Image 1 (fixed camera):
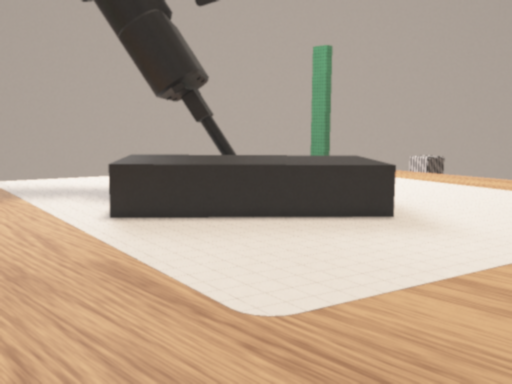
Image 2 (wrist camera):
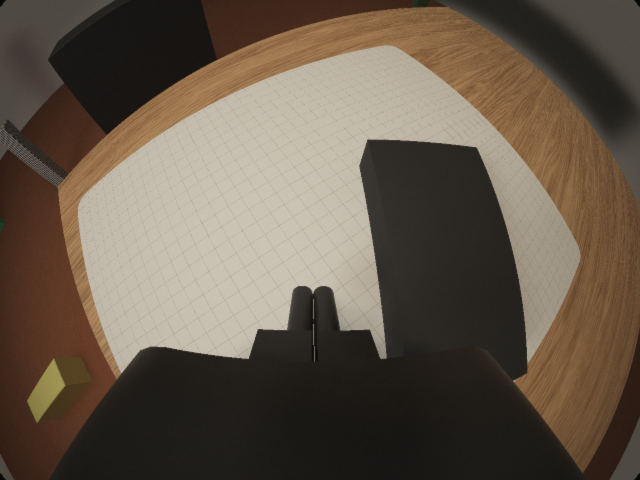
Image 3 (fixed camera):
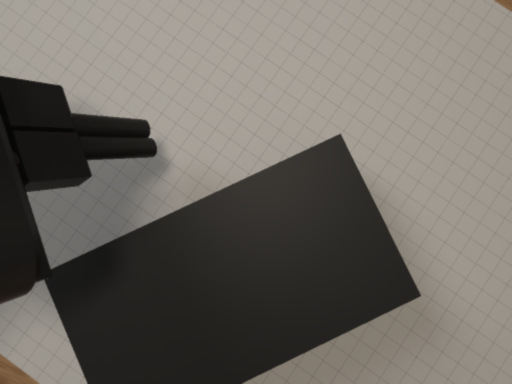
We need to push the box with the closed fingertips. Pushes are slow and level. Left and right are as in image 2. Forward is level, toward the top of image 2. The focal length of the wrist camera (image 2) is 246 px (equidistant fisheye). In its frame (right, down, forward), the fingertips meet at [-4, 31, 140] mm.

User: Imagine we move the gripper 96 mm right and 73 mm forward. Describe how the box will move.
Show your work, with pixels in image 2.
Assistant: The push goes from [312, 294] to [443, 190].
In image 2, it goes mostly right.
The center of mass is at [450, 264]. Projected to the push's height, it's at [458, 261].
The push's line passes above the center of mass.
Pushing right, above the center of mass, turns it clockwise.
Answer: It slides, and turns clockwise by about 35° (seen from above).

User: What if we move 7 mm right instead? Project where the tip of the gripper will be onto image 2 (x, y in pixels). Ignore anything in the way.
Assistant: [324, 294]
